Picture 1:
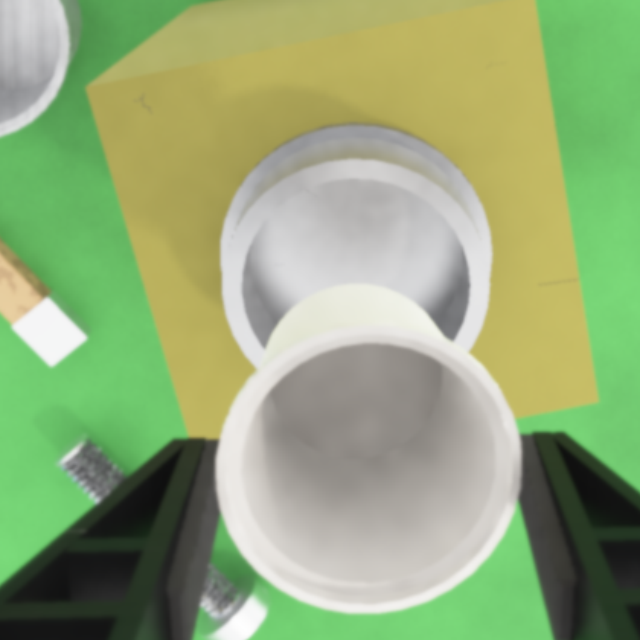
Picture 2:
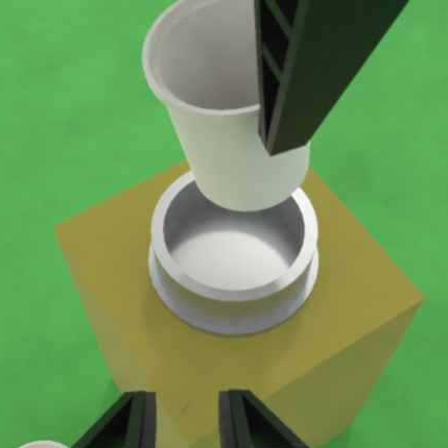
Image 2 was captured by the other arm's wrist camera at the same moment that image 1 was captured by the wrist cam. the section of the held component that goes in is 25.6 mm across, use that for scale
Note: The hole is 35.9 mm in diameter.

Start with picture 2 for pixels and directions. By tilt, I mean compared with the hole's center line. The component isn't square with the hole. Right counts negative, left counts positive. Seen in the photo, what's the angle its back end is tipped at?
8°
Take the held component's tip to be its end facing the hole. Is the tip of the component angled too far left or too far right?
Too far right
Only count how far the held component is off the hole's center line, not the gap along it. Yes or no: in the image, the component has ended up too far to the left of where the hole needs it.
No
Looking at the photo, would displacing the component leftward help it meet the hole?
Yes
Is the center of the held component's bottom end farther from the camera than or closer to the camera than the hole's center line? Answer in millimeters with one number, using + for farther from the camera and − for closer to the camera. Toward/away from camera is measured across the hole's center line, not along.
1
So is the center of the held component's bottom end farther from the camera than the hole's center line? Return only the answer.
Yes
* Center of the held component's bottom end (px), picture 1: (355, 374)
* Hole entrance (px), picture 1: (356, 289)
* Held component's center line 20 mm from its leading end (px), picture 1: (363, 425)
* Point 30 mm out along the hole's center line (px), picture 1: (355, 368)
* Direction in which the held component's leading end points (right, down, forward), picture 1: [-0.09, -0.20, 0.97]
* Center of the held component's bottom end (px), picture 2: (250, 163)
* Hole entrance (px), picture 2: (234, 227)
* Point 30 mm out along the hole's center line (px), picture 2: (236, 151)
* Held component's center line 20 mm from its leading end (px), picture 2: (240, 100)
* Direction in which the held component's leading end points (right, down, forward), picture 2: [0.14, 0.47, 0.87]
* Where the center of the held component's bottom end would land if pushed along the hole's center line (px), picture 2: (246, 223)
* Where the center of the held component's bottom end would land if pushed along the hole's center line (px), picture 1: (356, 309)
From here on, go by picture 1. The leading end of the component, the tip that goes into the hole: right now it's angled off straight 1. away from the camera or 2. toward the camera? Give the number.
1
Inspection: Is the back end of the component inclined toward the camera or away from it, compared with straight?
The back end is inclined 7° toward the camera.
